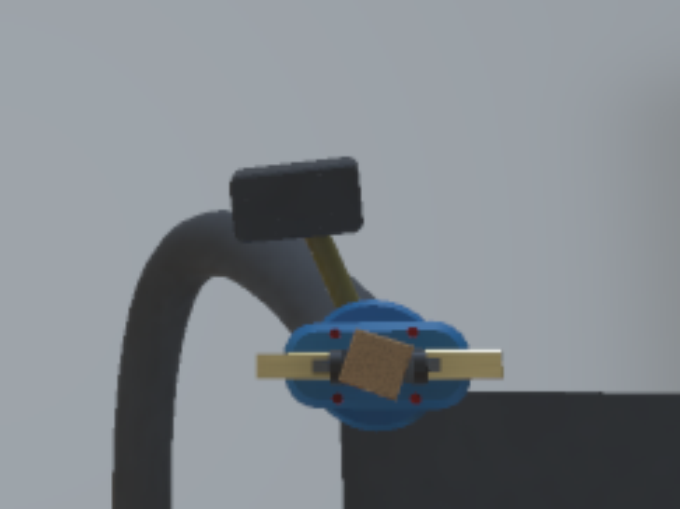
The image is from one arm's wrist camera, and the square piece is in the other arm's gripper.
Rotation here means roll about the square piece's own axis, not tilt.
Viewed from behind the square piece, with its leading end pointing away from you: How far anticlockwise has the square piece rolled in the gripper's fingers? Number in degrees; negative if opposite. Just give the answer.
20

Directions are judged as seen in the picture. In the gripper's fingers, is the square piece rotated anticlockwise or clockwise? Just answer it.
Clockwise

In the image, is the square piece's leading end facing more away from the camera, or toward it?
Toward
